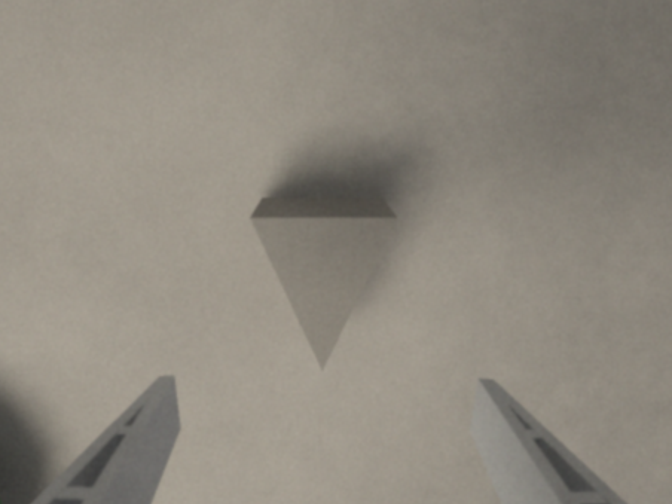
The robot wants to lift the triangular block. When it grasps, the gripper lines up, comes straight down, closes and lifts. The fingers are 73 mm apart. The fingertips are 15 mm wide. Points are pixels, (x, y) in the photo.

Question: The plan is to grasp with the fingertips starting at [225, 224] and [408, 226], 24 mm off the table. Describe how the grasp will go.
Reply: It's held firmly, and lifts cleanly.
